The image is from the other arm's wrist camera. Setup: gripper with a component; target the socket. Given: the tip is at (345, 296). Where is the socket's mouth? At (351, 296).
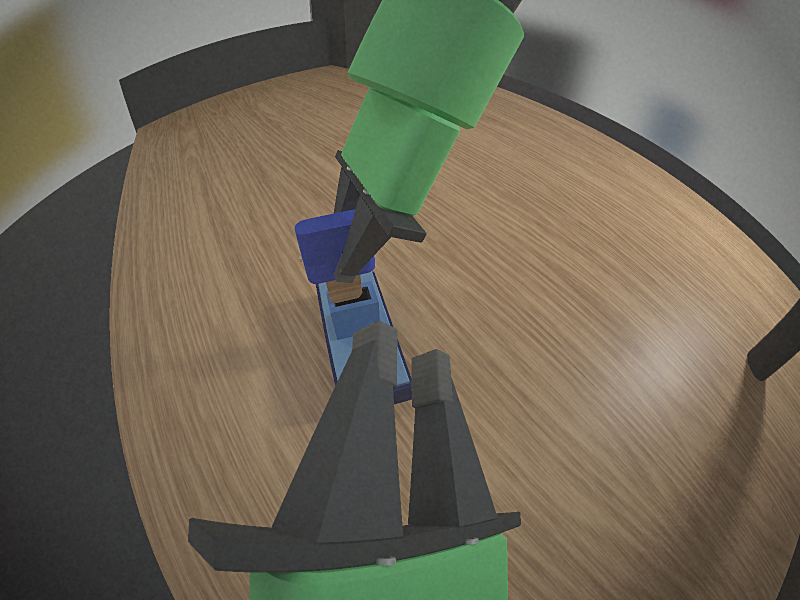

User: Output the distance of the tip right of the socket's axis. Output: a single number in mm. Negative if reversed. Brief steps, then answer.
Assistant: Tip at (345, 296), socket at (351, 296)
Gap along the axis ≈ 0.5 mm
Pushed straight in, it lands at (346, 297)
Its miss has a component of 5.7 px left
Scale that way ≈ 1.36 px/mm
Offset = 5.7 / 1.36 = 4.2 mm
Final answer: -4.2
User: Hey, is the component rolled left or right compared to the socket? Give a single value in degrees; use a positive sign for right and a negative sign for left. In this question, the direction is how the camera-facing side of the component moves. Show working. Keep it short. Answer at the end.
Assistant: Across its tip, its midline runs from (334, 299) to (357, 294)
Matched to the socket, that would run from (334, 299) to (357, 294)
So it's rolled about 0°
Final answer: 0
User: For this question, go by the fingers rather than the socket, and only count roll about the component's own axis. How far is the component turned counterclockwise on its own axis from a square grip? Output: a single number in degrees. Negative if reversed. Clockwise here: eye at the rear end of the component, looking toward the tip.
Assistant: -5
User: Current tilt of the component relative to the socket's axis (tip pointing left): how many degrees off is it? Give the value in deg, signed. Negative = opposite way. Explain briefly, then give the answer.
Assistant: Tip at (345, 296)
50 mm back along its center line: (337, 245)
If it were straight, that would be at (337, 245)
The difference has a component of 0.0 px right
At about 1.61 px/mm, that's 0.0 / 1.61 = 0.0 mm
Its rear end leans asin(0.0 / 50) = 0° that way
Final answer: 0
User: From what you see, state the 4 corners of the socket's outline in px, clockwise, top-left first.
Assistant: (333, 294), (366, 287), (369, 298), (336, 305)
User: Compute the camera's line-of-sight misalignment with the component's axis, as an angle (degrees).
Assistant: 40°
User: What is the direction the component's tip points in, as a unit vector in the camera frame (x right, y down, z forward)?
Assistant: [-0.01, 0.63, 0.78]
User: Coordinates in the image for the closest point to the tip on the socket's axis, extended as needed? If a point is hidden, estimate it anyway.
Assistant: (351, 296)
